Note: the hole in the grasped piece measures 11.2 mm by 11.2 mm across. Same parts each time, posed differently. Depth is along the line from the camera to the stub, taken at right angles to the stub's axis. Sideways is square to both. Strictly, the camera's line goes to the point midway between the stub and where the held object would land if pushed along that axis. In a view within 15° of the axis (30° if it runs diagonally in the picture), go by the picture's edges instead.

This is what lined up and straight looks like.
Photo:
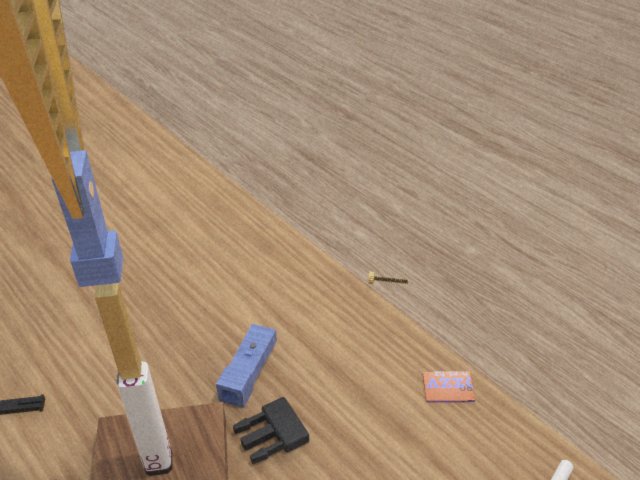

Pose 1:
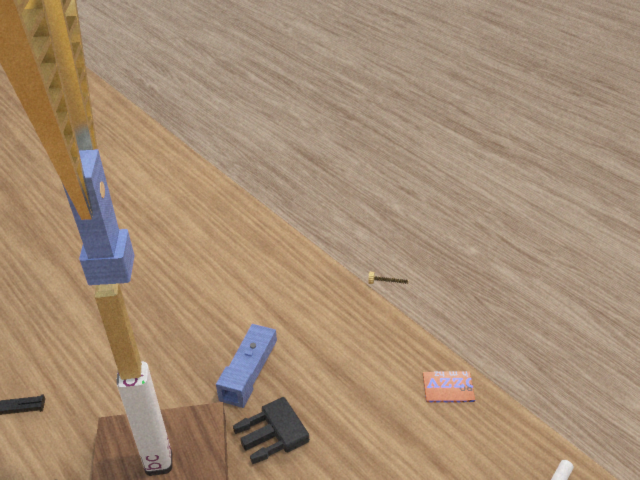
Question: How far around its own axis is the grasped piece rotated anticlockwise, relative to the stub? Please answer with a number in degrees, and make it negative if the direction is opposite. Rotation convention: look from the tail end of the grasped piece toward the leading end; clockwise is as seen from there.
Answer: -3.8

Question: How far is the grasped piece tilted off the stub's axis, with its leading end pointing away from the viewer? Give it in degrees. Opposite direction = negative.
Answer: 2.1

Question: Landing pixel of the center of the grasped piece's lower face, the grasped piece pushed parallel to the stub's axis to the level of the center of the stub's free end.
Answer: (117,288)

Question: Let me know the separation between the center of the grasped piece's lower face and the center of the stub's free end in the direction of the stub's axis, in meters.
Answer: 0.0120

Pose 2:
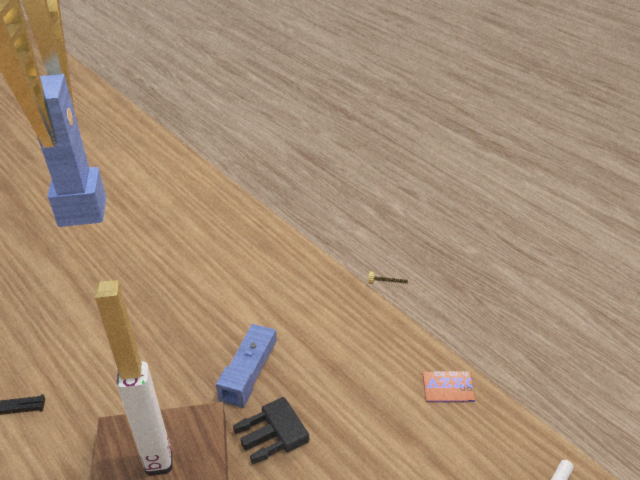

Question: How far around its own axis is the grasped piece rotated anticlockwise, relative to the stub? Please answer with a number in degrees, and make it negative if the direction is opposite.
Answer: 0.0

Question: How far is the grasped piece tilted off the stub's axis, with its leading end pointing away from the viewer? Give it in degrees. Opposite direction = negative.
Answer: 0.0

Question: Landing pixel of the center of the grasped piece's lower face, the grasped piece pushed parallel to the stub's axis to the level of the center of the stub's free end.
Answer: (105,285)

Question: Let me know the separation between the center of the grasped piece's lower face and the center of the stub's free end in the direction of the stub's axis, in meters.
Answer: 0.0438

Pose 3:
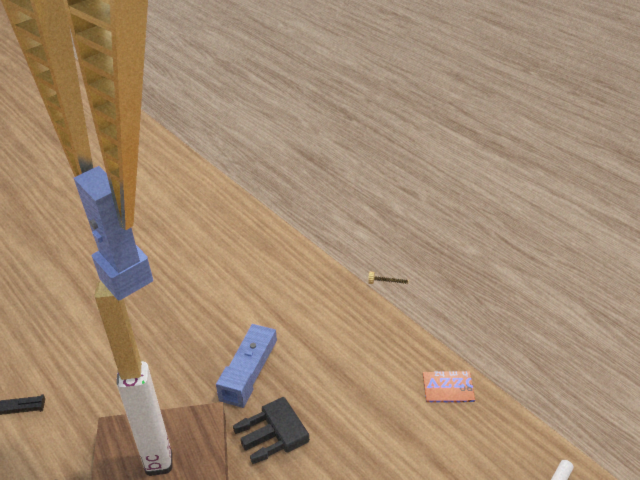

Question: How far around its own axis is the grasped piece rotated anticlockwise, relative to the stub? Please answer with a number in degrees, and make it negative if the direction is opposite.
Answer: 32.8

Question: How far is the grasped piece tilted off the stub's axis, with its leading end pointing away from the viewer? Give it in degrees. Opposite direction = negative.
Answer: 5.1

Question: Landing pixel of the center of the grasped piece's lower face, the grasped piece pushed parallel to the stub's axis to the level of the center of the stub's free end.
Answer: (127,284)

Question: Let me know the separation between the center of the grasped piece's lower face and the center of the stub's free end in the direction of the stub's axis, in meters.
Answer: 0.0030

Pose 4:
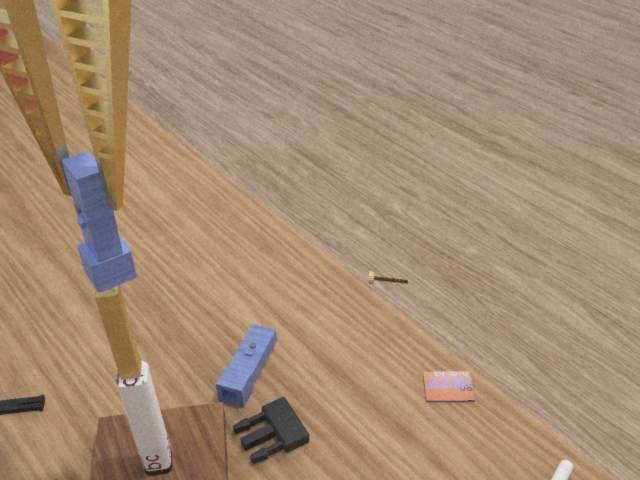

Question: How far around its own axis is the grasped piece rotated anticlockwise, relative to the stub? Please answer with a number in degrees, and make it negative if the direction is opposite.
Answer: 26.9

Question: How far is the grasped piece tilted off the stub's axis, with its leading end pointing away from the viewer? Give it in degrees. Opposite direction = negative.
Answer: -2.2

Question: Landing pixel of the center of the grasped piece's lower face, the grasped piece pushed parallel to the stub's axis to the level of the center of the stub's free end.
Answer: (113,284)

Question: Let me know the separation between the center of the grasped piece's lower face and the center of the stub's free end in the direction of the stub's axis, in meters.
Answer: 0.0064

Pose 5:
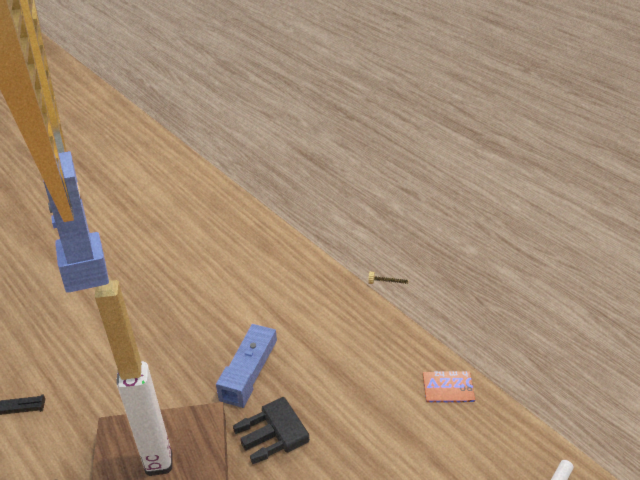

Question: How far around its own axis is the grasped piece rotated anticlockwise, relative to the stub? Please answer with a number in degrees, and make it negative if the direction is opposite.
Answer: 11.5

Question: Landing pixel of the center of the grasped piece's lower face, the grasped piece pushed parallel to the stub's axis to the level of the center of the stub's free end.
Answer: (91,293)

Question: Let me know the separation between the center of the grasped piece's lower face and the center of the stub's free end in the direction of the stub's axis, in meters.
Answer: 0.0118

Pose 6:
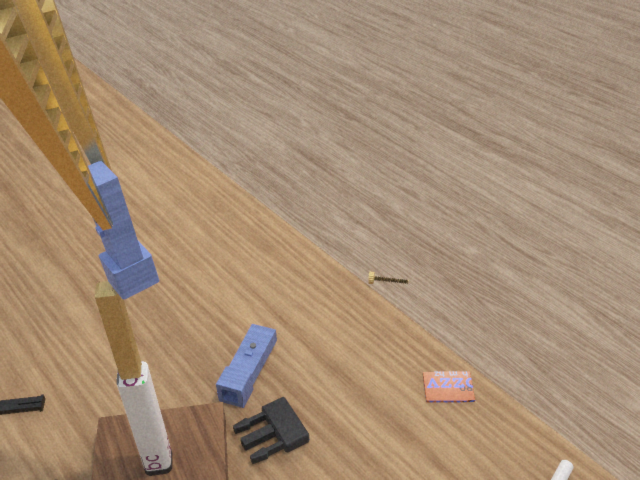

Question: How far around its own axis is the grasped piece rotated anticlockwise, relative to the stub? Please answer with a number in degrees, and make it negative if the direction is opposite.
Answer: 28.6

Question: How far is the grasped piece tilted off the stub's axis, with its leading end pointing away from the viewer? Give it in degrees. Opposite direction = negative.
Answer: -4.2

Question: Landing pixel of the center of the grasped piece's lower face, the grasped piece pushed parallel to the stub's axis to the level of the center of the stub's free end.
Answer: (134,283)

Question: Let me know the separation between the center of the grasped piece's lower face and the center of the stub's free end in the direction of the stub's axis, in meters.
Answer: 0.0013

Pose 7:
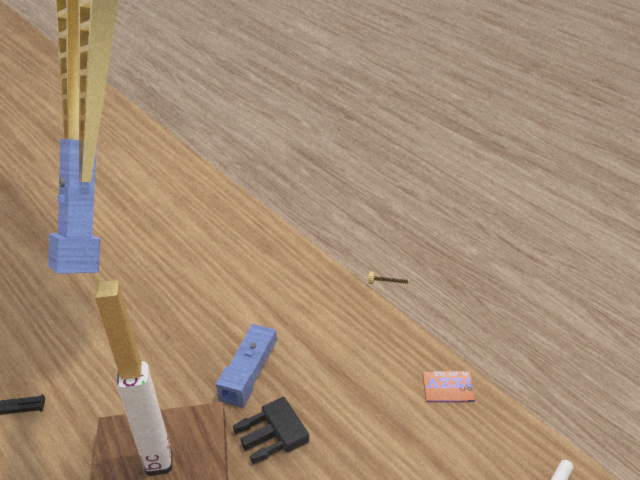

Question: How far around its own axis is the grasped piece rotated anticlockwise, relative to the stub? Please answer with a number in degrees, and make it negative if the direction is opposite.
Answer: 24.0

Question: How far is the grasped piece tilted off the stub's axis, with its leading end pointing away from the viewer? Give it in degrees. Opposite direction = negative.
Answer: -29.5

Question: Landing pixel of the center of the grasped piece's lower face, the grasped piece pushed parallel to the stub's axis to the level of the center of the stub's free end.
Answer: (77,283)

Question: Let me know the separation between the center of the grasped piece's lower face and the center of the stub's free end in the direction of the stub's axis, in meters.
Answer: 0.0084
